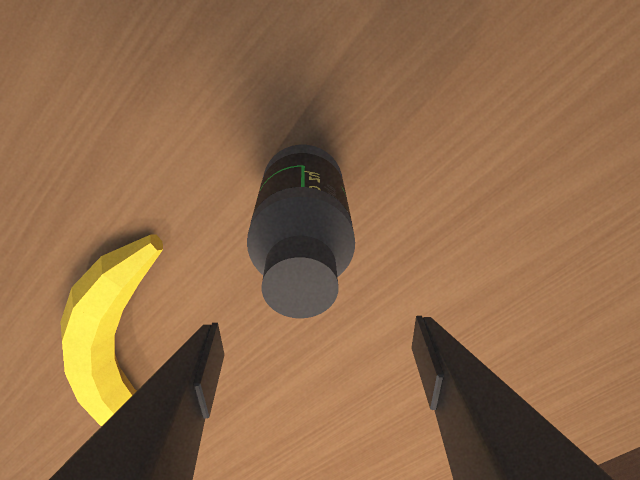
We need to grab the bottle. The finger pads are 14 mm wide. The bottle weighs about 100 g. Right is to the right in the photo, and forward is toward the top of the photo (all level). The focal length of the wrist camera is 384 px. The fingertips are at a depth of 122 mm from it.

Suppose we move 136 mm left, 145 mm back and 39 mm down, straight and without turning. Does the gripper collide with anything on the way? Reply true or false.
false

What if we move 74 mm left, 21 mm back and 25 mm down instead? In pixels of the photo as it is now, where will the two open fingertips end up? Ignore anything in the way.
(53, 334) and (207, 328)

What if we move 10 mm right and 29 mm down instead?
(263, 282) and (422, 277)
